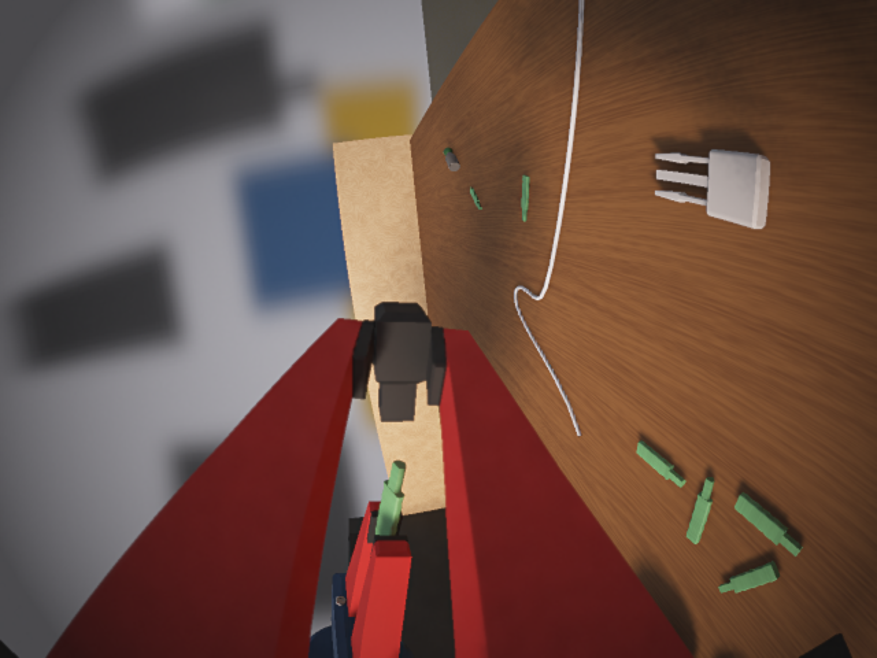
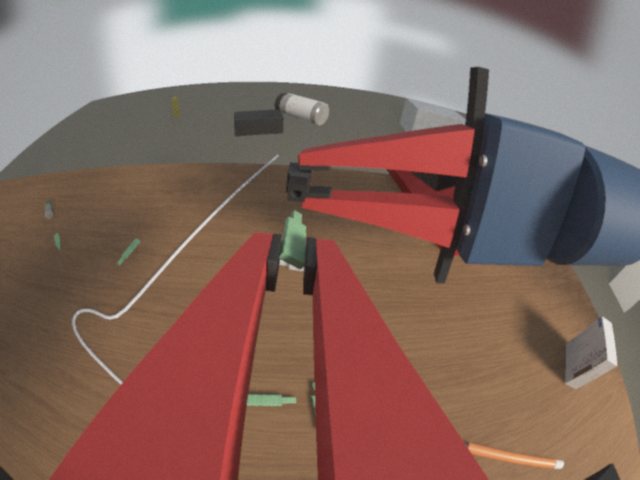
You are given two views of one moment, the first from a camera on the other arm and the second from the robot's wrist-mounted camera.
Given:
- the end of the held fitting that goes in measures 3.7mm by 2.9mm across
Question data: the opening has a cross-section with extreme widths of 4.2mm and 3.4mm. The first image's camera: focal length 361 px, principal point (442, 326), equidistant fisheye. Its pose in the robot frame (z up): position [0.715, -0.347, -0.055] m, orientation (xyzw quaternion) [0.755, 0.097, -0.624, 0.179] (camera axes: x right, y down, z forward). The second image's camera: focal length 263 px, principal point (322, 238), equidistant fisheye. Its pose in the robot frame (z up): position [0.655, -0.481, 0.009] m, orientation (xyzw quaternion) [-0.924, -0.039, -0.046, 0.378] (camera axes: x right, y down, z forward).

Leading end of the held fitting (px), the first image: (399, 464)
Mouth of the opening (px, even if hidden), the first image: (395, 412)
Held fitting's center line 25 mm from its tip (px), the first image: (385, 528)
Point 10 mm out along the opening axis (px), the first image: (394, 447)
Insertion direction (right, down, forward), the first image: [0.10, -0.94, -0.32]
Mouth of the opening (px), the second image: (296, 193)
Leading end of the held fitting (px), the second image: (296, 214)
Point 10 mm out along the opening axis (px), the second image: (295, 204)
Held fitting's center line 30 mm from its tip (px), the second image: (292, 259)
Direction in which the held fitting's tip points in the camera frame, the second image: [-0.05, -0.47, 0.88]
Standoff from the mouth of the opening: 15 mm
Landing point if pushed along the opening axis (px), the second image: (298, 196)
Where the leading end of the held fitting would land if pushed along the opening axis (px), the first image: (402, 415)

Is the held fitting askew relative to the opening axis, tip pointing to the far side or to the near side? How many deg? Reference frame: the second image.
Far side, 7 degrees

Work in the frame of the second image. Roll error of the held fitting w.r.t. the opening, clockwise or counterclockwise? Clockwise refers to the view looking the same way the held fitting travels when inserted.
Clockwise

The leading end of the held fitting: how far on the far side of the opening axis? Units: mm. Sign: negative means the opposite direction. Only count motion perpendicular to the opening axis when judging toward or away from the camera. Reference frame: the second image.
1

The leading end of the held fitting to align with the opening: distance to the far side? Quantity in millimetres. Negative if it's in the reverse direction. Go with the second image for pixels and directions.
-1

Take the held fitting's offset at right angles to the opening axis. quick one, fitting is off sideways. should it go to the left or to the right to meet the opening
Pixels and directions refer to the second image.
to the left

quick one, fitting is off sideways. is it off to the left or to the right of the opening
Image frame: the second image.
to the right

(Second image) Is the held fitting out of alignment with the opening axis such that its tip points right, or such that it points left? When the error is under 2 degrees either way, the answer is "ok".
ok

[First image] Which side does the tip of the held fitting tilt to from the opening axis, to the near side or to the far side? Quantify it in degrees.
Far side, 1 degree

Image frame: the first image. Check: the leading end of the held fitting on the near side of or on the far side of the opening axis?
Near side

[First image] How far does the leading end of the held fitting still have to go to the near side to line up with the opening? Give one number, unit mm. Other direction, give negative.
-1
